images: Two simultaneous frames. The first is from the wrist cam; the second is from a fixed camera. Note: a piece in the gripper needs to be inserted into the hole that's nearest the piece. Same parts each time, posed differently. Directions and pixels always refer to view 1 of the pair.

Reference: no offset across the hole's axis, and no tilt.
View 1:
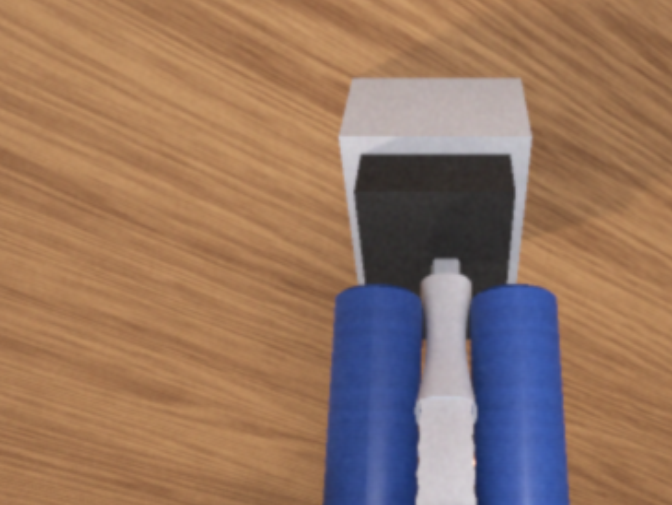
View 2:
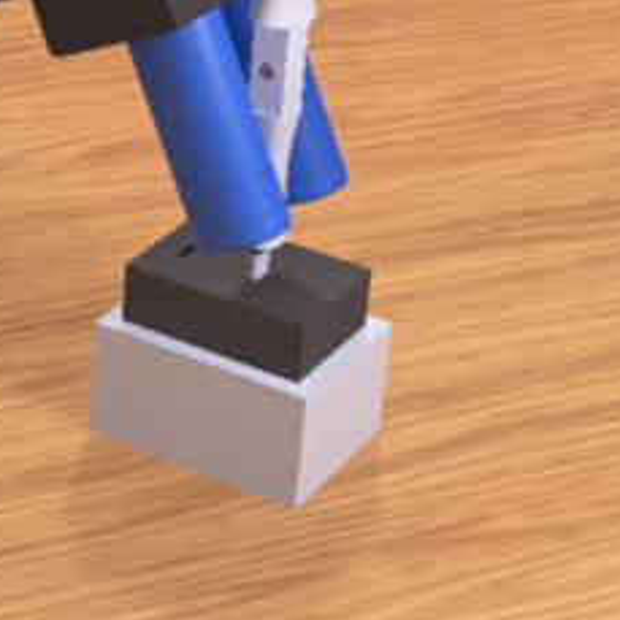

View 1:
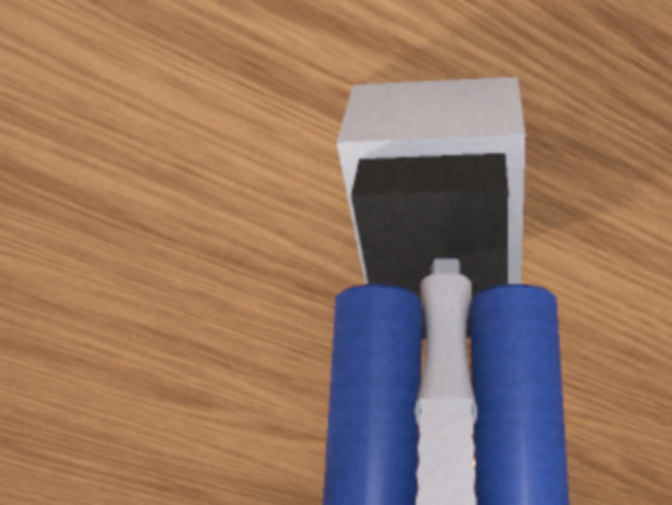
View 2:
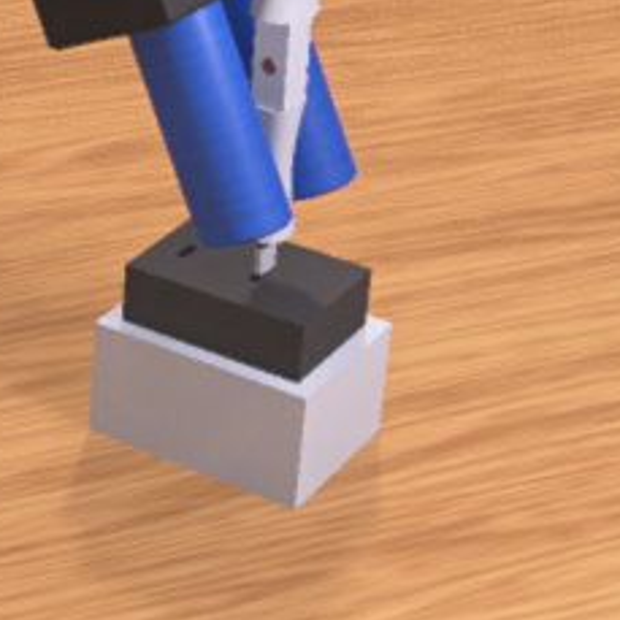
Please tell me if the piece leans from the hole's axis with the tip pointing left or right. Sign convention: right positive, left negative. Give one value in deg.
-1
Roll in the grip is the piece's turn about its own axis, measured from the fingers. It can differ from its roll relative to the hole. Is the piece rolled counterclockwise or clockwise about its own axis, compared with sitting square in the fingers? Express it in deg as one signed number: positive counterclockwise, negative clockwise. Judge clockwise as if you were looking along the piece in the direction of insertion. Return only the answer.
0
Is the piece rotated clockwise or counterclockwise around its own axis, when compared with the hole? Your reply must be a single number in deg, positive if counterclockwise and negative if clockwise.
-4
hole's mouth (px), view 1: (445, 260)
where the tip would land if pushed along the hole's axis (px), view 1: (446, 255)

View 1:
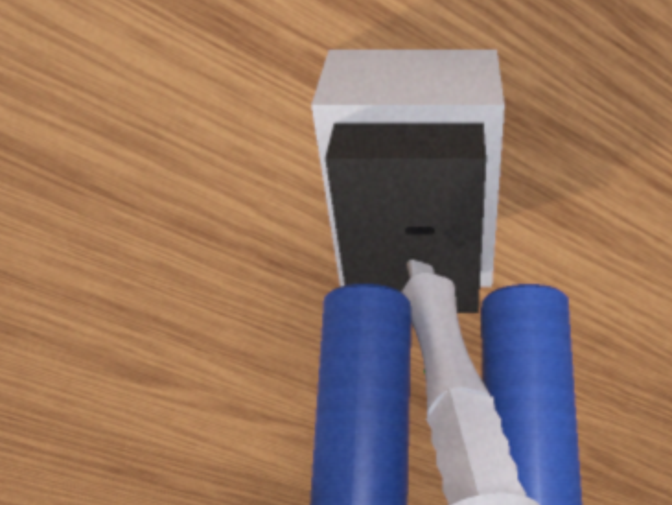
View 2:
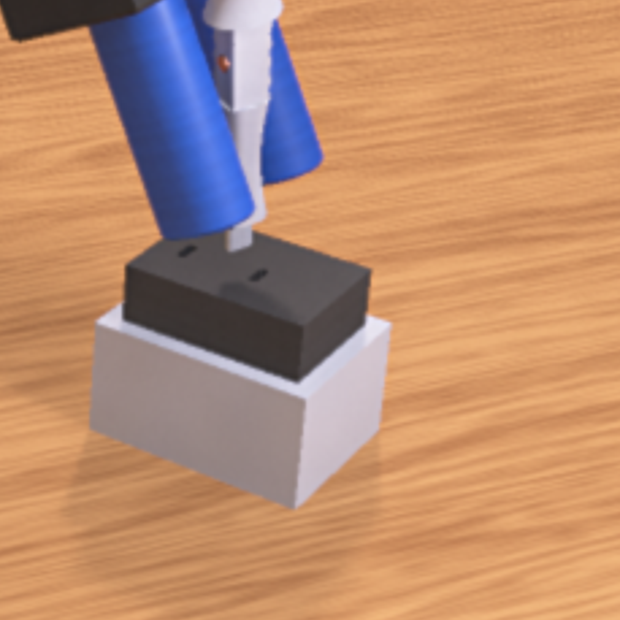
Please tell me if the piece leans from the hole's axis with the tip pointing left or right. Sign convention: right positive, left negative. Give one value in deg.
-12
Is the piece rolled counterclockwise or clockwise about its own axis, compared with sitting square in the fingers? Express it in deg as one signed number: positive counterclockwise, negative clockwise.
-29
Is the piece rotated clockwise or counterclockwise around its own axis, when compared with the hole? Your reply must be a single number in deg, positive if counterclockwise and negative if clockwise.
-29
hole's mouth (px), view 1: (419, 231)
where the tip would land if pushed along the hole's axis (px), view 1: (420, 249)

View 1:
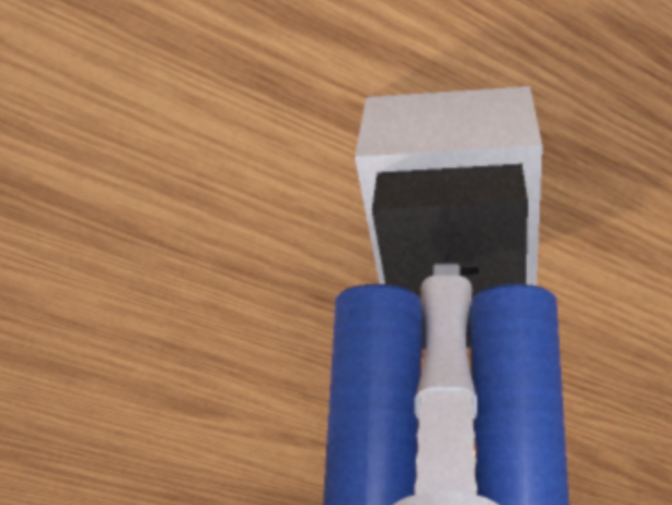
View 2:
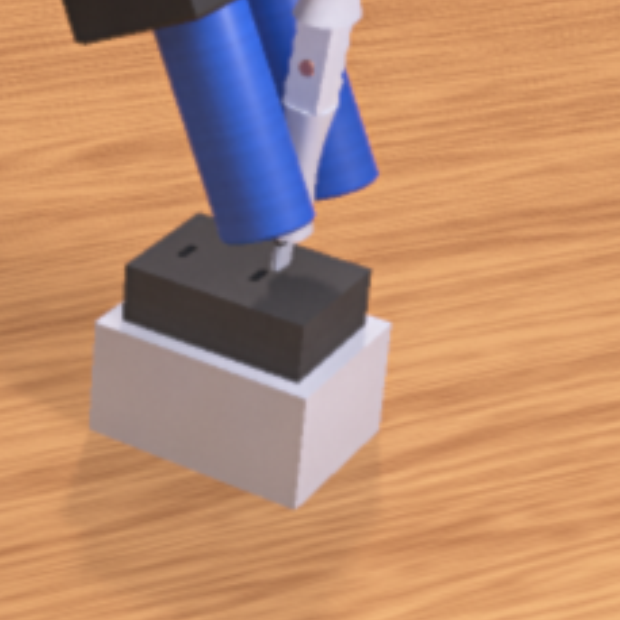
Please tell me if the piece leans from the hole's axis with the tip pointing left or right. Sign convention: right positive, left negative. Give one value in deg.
0
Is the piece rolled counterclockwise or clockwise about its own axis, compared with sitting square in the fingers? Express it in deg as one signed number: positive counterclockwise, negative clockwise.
0
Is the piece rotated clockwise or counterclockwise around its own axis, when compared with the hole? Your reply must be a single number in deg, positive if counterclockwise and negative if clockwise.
-4
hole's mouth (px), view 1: (464, 271)
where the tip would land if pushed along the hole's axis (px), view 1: (446, 262)

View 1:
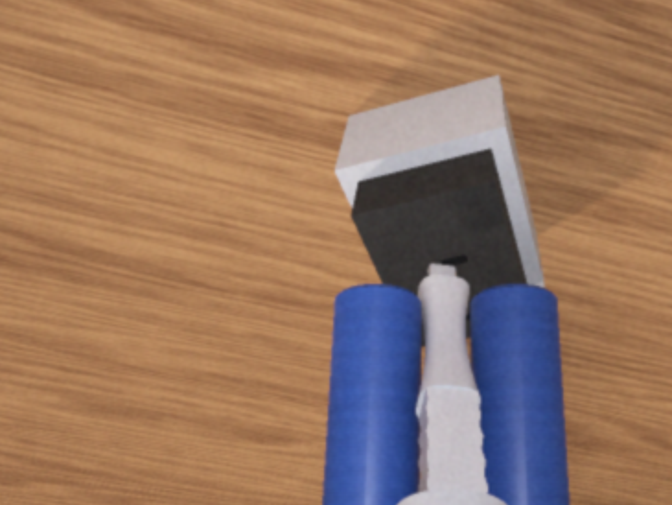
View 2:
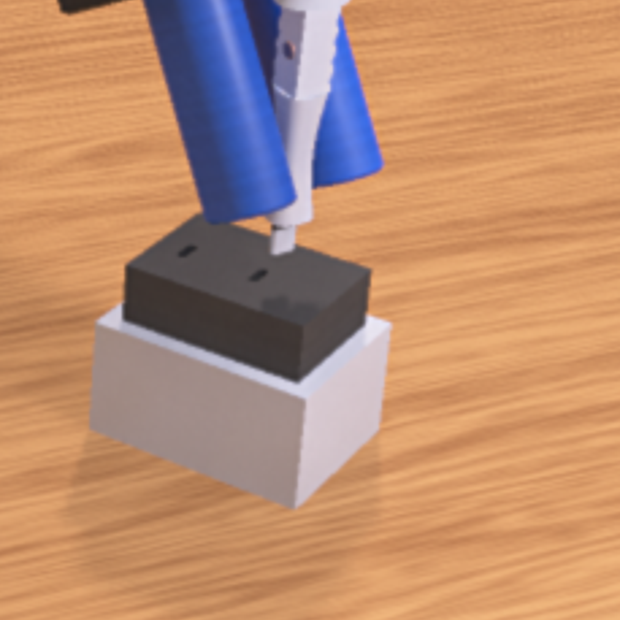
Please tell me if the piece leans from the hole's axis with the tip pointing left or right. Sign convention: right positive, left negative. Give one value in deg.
-2
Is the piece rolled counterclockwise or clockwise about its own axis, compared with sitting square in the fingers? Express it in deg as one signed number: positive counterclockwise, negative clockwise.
-10
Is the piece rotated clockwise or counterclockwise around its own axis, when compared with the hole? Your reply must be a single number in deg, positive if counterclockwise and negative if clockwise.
-26
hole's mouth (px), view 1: (454, 261)
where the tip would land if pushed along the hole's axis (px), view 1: (442, 249)

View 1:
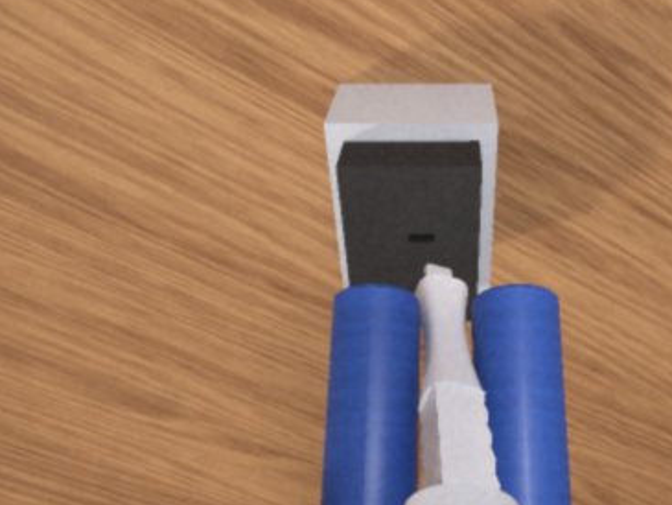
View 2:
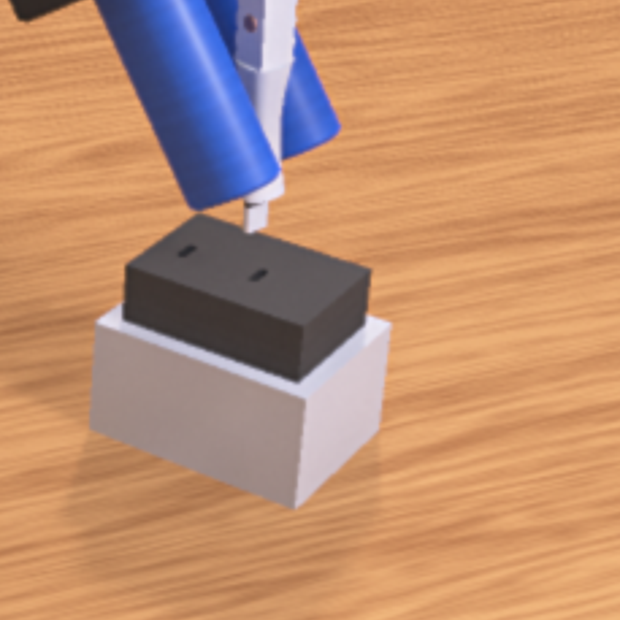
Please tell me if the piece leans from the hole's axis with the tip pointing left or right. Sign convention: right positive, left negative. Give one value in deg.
-4
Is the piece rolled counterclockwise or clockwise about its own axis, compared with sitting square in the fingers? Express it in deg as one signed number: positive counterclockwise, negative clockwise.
-19
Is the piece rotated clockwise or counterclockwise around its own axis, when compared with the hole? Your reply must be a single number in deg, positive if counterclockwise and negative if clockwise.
-19
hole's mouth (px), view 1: (421, 238)
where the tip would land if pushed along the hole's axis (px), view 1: (438, 237)
